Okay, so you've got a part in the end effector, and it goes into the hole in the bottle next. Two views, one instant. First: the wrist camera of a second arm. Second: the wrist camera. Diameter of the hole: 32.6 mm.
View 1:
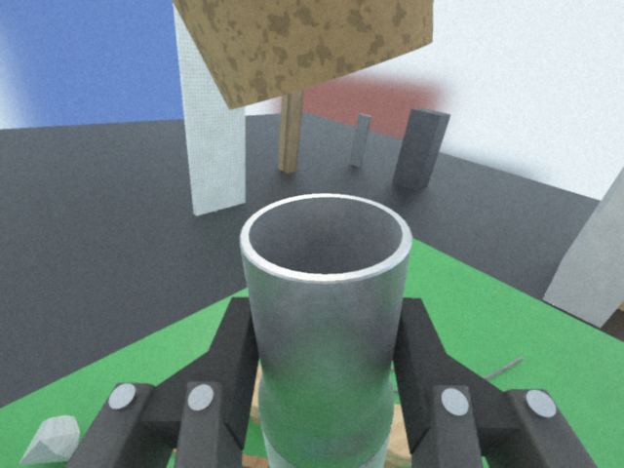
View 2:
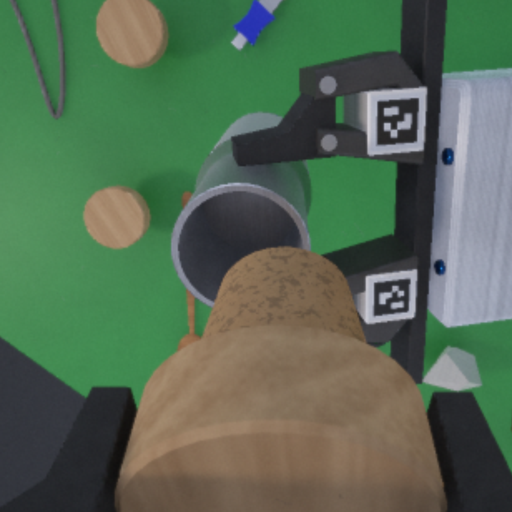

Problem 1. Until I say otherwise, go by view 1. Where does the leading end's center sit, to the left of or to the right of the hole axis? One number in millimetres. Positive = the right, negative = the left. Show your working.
Leading end at [324, 76], hole at [324, 227]
Gap along the axis ≈ 29.7 mm
Pushed straight in, it lands at [325, 258]
Its miss has a component of 0.7 px to the right
Scale that way ≈ 5.01 px/mm
Offset = 0.7 / 5.01 = 0.1 mm
=> 0.1
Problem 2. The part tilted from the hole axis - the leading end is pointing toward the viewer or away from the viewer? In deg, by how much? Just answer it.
Toward, 2°
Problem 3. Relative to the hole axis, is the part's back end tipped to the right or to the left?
Left
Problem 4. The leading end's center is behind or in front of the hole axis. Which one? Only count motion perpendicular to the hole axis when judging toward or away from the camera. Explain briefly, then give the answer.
View 1: leading end at [324, 76], hole at [324, 227]
View 2: leading end at [284, 300], hole at [240, 253]
Let g be the gap along the axis, d the offset away from view 1's camera, and s the offset to the right in view 1
s ≈ 0.1 mm
In view 1 it looks 20.1 mm out along the axis: 0.87 g + 0.5 d = 20.1
In view 2 it looks 10.9 mm across the axis (right is positive): -0.96 d - 0.28 s = 10.9
Solving: g = 29.6 mm, d = -11.4 mm
=> In front
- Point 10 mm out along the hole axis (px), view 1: [324, 183]
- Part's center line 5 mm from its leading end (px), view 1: [314, 33]
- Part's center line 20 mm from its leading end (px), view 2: [282, 375]
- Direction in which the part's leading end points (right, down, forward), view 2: [0.03, -0.63, 0.78]
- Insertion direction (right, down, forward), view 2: [0.02, -0.41, 0.91]
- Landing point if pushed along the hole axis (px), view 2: [284, 250]
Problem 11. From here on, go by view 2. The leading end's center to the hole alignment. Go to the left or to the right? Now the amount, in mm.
Left, 11.2 mm
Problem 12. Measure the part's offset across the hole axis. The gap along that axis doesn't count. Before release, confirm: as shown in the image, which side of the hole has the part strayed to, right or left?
Right
